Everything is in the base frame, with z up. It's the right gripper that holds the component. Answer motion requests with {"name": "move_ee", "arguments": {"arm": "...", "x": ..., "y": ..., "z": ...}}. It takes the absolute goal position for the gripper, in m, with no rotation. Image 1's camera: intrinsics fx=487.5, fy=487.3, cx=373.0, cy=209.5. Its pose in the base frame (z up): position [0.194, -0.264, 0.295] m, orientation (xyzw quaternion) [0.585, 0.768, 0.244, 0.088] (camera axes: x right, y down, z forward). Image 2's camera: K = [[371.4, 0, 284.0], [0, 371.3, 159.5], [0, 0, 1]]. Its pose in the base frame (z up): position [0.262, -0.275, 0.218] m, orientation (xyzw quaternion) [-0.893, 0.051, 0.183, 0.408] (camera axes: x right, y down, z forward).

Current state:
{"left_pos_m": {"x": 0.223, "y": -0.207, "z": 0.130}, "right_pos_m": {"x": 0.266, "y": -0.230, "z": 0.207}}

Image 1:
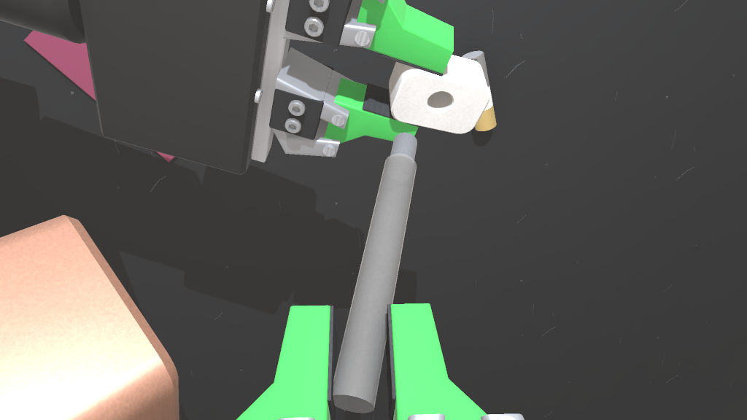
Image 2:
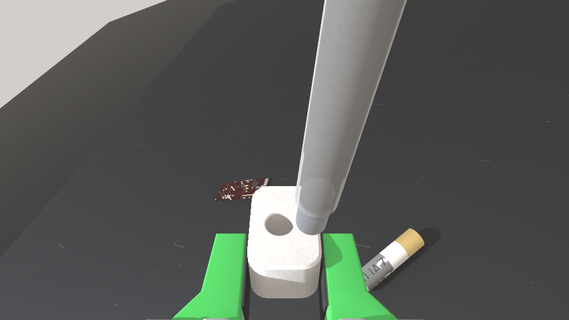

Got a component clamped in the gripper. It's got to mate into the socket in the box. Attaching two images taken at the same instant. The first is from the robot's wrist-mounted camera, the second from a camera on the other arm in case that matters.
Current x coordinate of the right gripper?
0.266 m
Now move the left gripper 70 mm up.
{"name": "move_ee", "arguments": {"arm": "left", "x": 0.223, "y": -0.207, "z": 0.200}}
